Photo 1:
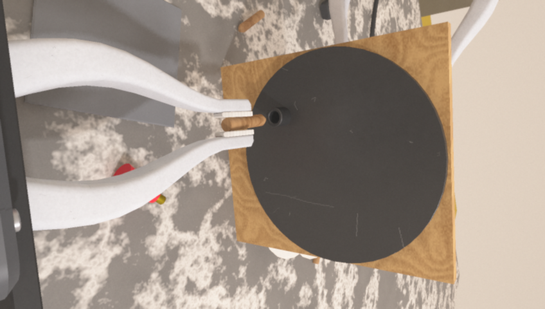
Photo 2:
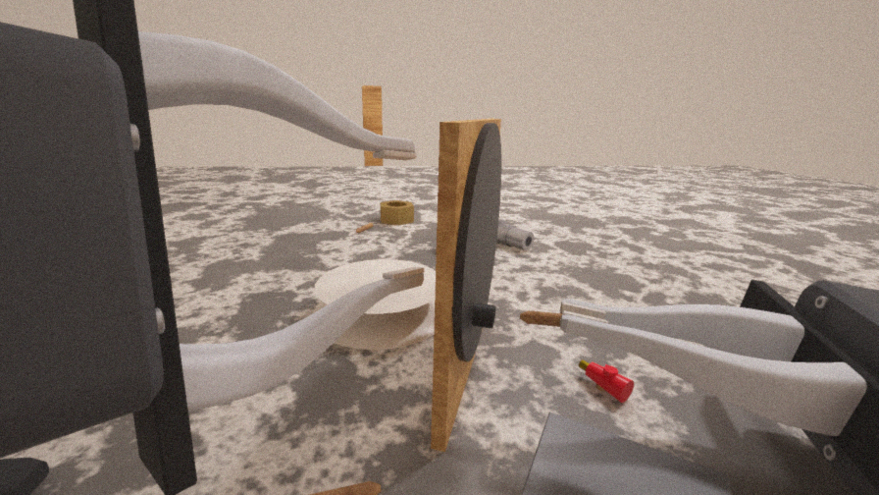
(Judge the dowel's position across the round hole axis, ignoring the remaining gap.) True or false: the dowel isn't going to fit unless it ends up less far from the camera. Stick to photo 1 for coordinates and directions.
False

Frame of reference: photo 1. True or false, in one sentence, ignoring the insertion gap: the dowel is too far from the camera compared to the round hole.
False, it is not too far from the camera.

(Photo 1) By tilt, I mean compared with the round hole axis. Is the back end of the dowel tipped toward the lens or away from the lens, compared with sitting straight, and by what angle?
Toward the lens, 3°

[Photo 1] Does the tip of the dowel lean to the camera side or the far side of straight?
It leans to the far side, by 3°.

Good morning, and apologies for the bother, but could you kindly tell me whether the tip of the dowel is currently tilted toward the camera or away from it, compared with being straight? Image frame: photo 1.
Away

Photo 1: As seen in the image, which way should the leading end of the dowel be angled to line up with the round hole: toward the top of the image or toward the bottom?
bottom

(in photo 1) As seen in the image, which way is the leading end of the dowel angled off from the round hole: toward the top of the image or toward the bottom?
top

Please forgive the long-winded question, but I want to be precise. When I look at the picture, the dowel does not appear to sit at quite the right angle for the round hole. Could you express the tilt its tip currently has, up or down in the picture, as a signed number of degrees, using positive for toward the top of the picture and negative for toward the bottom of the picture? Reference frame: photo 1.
+2°
